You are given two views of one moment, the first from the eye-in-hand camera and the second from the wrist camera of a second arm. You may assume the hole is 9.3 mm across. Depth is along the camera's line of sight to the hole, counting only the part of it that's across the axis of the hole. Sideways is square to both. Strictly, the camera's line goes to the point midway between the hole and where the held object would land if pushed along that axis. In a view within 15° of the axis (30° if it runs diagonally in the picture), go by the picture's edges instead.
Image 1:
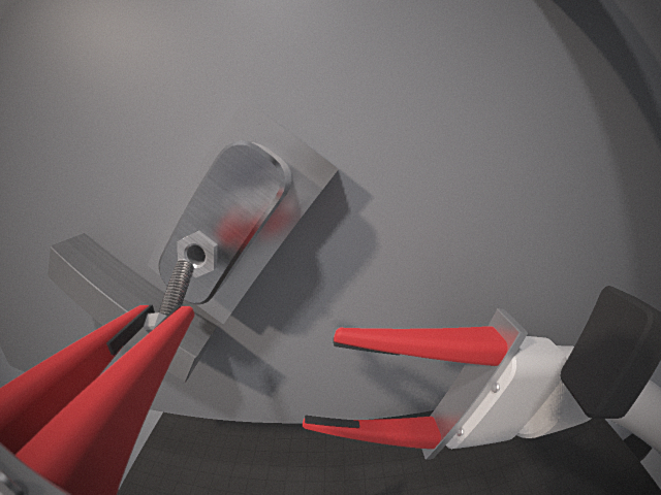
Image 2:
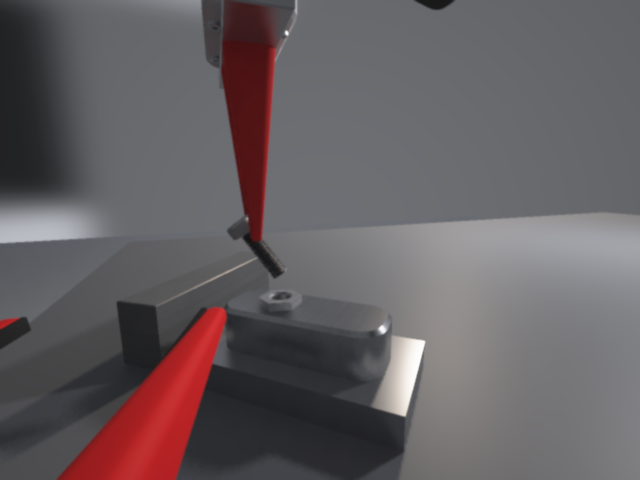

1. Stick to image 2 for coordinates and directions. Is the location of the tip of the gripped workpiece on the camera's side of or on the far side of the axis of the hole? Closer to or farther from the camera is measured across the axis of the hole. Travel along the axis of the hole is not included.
Camera's side

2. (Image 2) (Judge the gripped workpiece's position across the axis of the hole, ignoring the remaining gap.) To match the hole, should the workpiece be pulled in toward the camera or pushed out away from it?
Pushed out
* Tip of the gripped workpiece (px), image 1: [185, 264]
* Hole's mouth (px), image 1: [195, 255]
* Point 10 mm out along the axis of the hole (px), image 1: [184, 263]
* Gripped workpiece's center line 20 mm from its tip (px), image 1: [170, 308]
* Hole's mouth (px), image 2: [280, 295]
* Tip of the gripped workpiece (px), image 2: [280, 273]
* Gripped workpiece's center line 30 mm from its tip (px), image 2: [240, 223]
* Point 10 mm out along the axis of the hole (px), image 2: [279, 276]
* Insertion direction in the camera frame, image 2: [0.01, 0.98, 0.18]
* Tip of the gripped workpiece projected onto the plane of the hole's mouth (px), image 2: [280, 296]
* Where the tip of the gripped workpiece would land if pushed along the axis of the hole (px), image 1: [197, 255]

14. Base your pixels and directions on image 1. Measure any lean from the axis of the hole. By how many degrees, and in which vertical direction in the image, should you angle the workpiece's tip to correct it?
28° down

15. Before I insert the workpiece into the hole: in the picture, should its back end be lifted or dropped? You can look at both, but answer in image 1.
Lifted
